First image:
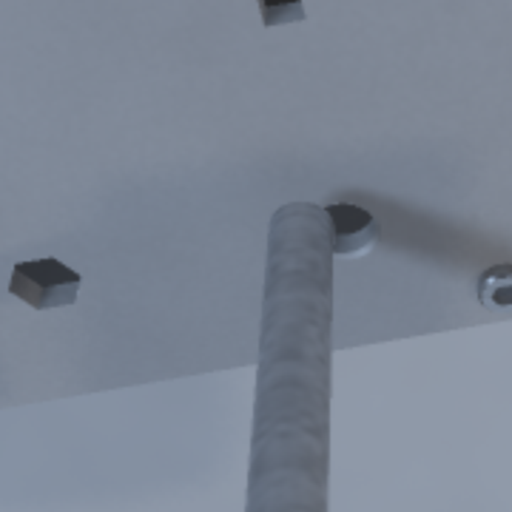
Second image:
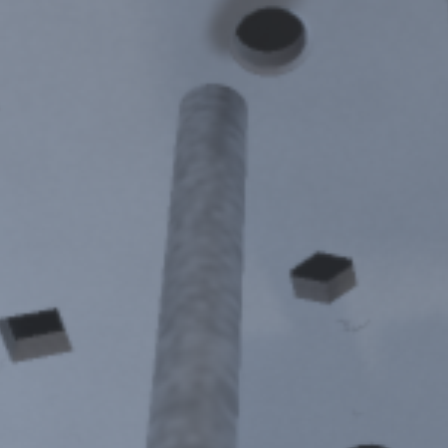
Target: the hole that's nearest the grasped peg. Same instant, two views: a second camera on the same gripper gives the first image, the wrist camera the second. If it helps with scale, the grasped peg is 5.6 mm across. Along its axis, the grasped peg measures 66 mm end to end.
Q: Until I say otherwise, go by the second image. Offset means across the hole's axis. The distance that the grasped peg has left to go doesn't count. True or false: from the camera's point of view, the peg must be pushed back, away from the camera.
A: False

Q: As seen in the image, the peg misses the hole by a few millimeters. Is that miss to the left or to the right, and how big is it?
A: To the left, 5.1 mm

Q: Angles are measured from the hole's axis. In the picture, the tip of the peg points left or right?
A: right

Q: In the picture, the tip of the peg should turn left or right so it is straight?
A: left
